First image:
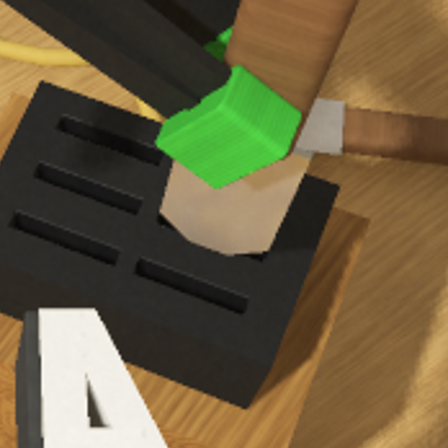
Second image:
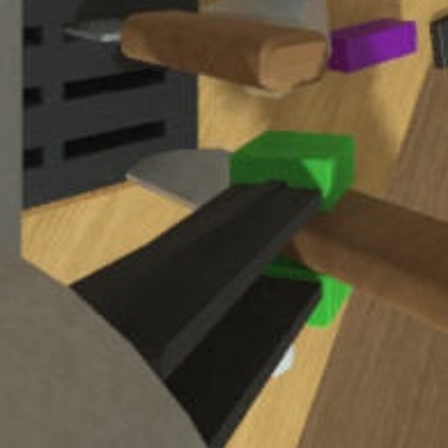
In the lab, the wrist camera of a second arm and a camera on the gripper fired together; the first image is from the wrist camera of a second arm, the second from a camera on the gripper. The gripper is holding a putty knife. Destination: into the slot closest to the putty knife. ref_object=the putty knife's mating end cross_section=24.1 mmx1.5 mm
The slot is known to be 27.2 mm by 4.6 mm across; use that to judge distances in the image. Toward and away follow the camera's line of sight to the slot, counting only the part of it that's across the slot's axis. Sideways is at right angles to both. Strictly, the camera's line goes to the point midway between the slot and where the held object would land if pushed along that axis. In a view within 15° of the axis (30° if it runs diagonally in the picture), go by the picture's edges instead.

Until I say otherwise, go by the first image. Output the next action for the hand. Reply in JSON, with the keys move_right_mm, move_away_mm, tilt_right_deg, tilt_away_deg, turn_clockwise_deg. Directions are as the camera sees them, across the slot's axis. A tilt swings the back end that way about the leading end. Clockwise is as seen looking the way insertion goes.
{"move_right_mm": -0.5, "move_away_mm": 0.6, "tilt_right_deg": 0, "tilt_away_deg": 0, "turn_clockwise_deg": 0}
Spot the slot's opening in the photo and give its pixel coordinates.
[191, 285]
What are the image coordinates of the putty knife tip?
[207, 246]
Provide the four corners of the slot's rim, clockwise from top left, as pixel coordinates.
[140, 257], [249, 298], [243, 314], [133, 272]
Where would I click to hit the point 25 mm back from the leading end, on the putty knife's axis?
[230, 186]
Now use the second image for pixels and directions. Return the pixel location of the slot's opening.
[117, 138]
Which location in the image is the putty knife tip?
[159, 155]
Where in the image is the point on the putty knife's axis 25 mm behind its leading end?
[215, 179]
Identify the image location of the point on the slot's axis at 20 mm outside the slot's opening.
[155, 153]
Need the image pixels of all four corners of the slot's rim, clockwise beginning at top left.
[64, 141], [165, 119], [165, 135], [64, 159]
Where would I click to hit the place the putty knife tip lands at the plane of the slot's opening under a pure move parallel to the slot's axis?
[119, 139]
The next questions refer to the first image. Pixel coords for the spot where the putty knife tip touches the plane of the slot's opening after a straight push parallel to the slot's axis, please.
[192, 288]
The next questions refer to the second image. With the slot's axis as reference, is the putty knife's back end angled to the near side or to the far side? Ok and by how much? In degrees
0°
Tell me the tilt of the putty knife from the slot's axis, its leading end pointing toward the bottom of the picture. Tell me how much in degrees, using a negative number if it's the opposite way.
0
